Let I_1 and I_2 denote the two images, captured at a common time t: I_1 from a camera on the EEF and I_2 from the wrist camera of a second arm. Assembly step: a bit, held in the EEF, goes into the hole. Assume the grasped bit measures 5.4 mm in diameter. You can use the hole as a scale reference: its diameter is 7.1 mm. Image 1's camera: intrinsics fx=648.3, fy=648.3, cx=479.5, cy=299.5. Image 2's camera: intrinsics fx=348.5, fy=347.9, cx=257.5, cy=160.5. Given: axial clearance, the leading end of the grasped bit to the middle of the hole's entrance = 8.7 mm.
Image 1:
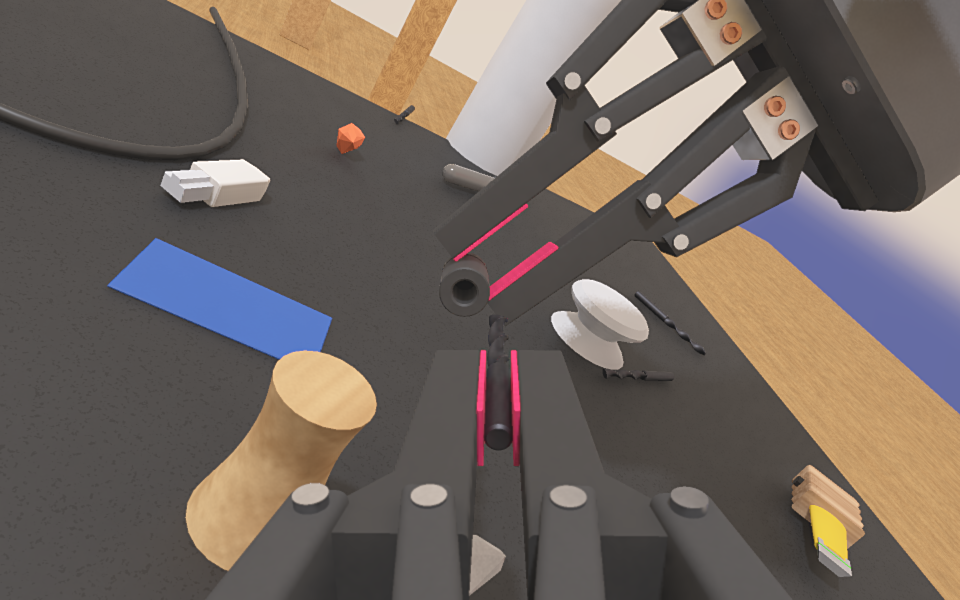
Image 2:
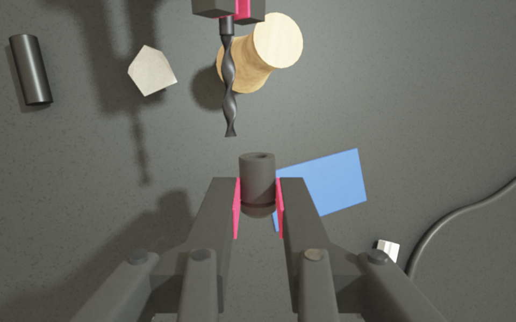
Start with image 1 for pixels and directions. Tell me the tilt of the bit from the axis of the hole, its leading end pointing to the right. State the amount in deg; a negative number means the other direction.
+2.6

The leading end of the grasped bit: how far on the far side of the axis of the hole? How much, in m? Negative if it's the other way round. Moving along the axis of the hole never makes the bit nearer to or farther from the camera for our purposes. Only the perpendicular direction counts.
+0.0057

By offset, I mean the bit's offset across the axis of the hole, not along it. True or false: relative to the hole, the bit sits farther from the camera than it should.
True

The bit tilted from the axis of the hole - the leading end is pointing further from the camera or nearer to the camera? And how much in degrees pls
nearer, 1.7°

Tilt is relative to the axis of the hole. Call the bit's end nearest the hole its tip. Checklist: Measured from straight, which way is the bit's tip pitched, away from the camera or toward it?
The tip is pitched 1.7° toward the camera.

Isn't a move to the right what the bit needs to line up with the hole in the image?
No

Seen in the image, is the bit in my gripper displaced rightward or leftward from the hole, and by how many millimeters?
Rightward, 9.0 mm
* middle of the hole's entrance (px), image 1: (464,292)
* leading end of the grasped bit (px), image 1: (498,318)
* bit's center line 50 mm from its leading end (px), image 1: (498,401)
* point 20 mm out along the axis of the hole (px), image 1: (464,313)
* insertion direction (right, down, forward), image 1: [-0.02, -0.27, 0.96]
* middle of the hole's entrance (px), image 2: (257,155)
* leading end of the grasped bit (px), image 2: (230,136)
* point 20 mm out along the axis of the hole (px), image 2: (256,104)
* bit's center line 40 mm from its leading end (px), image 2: (226,23)
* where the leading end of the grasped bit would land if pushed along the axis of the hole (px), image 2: (231,159)
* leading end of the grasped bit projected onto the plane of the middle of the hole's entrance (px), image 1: (497,309)
